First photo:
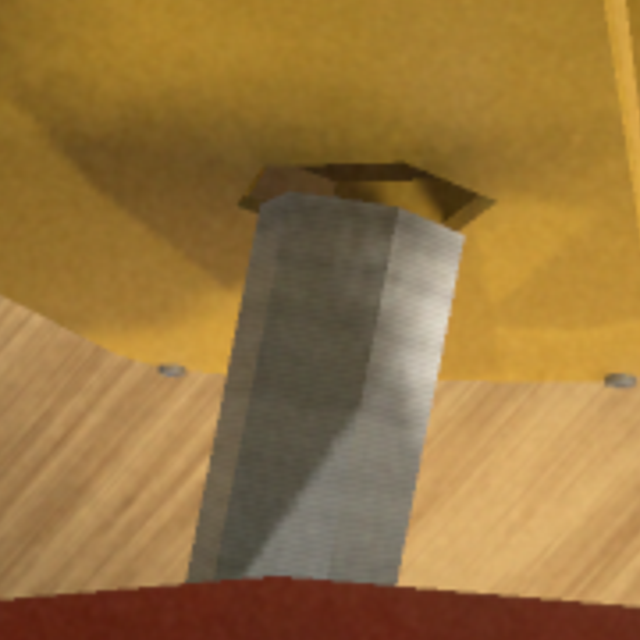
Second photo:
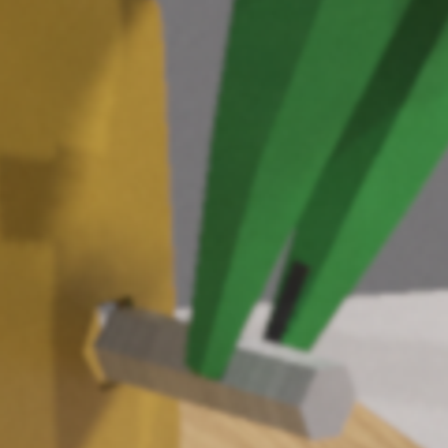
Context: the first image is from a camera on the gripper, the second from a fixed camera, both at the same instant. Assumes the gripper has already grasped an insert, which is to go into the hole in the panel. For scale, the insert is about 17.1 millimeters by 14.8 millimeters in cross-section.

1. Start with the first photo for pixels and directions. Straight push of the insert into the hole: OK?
Not yet. Swing the insert's rear end 6.8° right and 6.7° toward the camera, pivoting on its leading end. Roll it 4.9° counterclockwise, as seen from its rear end. Then guide it straight in.
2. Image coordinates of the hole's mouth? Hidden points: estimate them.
(362, 204)
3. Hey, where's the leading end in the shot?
(360, 219)
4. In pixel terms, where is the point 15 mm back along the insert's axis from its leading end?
(324, 401)
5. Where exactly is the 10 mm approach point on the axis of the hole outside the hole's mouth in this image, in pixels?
(353, 323)
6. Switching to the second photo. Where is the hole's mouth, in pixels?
(116, 343)
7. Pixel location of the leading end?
(121, 342)
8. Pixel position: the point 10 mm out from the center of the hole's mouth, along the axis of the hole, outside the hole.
(152, 347)
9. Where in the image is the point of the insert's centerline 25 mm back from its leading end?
(203, 366)
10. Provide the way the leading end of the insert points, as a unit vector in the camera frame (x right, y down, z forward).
[-0.72, -0.23, 0.65]
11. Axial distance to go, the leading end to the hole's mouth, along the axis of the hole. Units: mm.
1.4 mm
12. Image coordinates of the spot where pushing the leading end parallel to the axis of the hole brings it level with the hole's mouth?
(116, 341)
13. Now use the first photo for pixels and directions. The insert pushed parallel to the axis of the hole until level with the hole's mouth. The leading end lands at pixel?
(361, 202)
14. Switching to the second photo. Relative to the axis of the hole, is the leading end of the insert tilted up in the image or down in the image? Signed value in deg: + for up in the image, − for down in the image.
+6.7
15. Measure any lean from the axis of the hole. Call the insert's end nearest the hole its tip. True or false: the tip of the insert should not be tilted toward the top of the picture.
True
